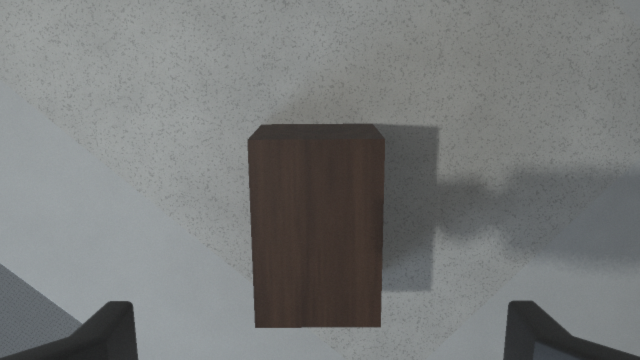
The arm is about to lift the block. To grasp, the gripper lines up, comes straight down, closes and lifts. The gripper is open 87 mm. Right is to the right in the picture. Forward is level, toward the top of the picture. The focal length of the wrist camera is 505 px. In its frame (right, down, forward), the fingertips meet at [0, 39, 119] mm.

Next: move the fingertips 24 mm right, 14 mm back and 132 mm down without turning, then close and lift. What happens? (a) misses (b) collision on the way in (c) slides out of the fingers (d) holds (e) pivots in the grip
b

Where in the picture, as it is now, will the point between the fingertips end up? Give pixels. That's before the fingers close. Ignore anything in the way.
[369, 224]

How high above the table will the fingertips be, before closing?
38 mm
